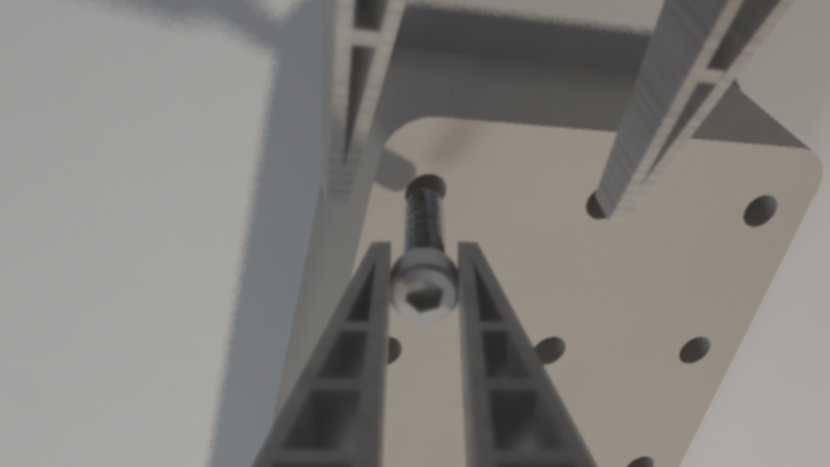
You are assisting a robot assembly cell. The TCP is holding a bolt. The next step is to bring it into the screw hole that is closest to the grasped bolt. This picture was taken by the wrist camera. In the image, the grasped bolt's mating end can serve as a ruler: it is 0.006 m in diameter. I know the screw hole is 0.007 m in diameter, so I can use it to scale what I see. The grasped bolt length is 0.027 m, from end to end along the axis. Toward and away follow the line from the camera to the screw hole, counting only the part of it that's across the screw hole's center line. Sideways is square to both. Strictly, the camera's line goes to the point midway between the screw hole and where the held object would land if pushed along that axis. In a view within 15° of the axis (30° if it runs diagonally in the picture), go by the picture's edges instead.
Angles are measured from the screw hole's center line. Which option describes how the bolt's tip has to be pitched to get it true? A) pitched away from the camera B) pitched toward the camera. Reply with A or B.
B

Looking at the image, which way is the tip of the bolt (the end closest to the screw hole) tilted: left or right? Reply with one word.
right

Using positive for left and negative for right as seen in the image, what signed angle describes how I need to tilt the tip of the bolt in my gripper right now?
12°

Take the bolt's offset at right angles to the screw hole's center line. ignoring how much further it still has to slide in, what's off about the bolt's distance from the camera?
it's too close

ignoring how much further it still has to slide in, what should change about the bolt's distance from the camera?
make it farther

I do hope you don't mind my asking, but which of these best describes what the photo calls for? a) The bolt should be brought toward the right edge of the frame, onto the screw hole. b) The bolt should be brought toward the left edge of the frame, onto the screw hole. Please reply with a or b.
a

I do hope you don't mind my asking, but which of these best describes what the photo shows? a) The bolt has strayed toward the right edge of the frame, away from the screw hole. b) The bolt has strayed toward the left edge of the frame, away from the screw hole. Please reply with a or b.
b
